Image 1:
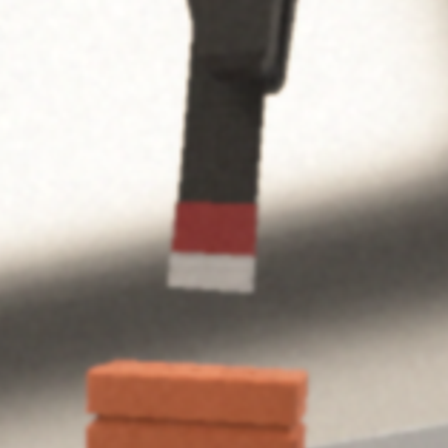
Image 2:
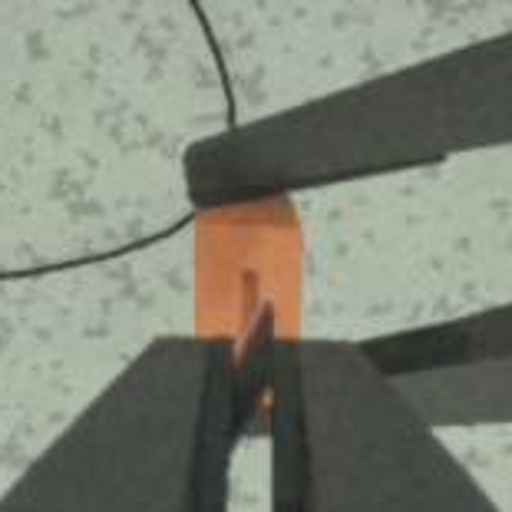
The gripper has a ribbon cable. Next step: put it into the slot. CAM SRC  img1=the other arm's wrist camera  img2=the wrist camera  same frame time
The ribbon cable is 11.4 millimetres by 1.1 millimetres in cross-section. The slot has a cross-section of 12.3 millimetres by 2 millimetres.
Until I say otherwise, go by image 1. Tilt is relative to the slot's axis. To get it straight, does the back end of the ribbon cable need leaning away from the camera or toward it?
Toward the camera
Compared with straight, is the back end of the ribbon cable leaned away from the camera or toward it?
Away from the camera
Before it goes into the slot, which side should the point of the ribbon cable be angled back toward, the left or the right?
It should be angled back toward the right.
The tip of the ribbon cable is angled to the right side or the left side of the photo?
It is angled to the left side.
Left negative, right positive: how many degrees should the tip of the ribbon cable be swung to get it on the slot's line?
3°
